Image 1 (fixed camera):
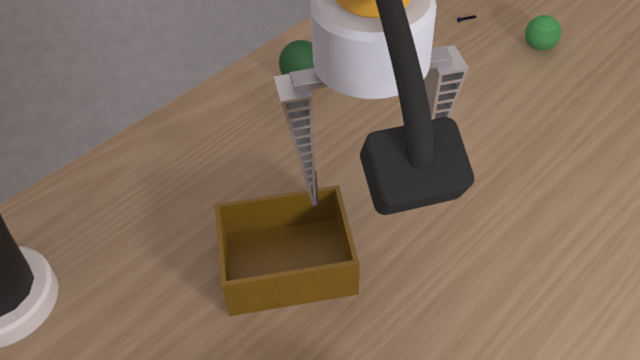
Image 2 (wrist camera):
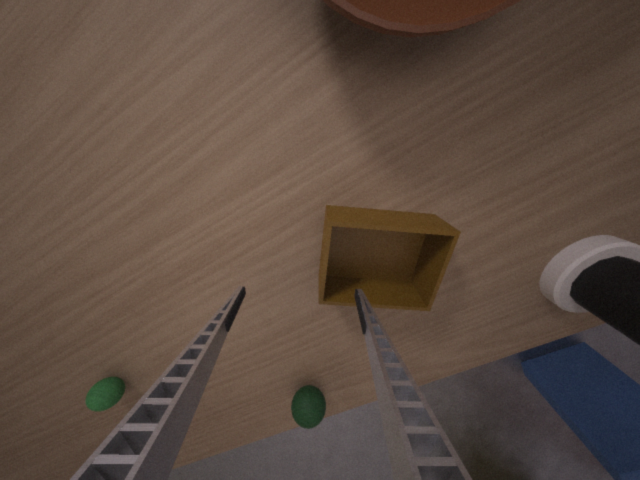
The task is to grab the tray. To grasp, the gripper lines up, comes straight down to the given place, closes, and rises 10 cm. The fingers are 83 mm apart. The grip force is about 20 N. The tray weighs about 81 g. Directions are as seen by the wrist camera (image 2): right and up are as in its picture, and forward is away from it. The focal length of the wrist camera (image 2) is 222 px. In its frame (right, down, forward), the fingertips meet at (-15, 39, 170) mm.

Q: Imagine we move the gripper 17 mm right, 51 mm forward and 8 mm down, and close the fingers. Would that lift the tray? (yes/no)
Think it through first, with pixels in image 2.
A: Open fingertips: (280, 286) and (363, 288)
Their height above the table: 31 mm
Way in: clear.
The fingers overlap it by 14 mm from their tips.
Width at the pads: 3 mm
Once gripped, the pads press on it head-on.
Weight: about 81 g
Center of mass: (376, 255), 62 mm horizontally from the middle of where it's gripped
The pads can hold that.
Answer: yes
